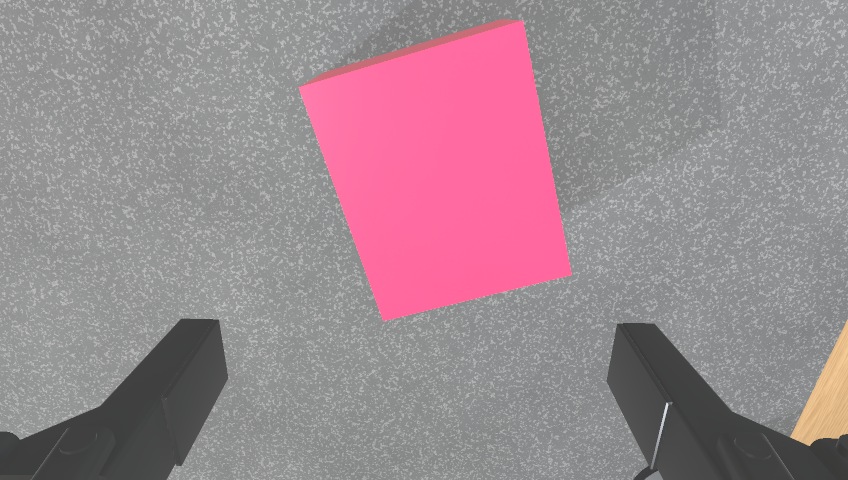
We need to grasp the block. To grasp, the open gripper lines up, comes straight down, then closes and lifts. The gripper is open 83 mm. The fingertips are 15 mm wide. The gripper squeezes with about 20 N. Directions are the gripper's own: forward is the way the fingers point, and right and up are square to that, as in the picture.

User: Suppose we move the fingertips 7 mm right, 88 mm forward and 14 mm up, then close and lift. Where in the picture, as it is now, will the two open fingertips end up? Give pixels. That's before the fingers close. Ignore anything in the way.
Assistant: (322, 171) and (554, 174)

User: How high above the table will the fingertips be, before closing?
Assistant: 11 mm

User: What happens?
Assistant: It's held firmly, and lifts cleanly.

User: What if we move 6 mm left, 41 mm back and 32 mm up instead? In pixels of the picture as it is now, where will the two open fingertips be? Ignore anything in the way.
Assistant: (23, 323) and (717, 329)

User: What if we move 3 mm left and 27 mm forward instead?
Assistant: (249, 289) and (567, 292)

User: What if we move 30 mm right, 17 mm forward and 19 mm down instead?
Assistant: (374, 372) and (695, 374)

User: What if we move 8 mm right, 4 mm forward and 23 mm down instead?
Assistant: (275, 420) and (622, 423)
